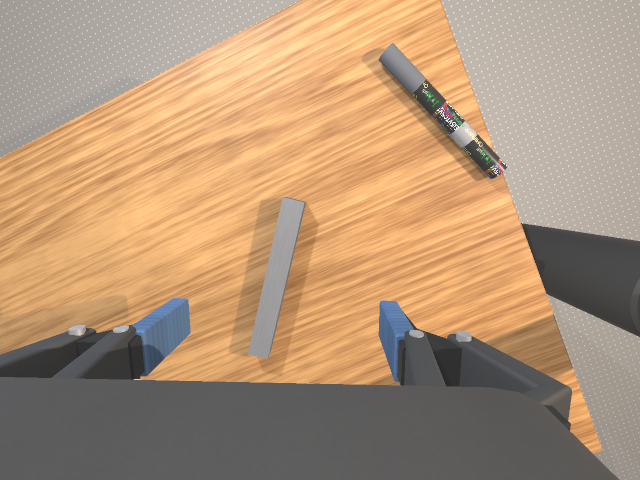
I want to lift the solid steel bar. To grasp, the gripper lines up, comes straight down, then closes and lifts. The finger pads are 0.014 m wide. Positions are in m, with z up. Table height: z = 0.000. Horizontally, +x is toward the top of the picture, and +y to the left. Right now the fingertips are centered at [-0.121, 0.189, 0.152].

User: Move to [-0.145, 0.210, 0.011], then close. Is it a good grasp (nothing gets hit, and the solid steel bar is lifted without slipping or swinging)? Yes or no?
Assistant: Yes

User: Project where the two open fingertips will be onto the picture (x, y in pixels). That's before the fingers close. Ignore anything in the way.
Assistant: [239, 278] and [331, 279]

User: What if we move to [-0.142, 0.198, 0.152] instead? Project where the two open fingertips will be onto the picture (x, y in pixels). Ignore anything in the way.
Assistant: [174, 357] and [358, 360]

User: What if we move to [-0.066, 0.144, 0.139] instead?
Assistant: [291, 192] and [478, 192]
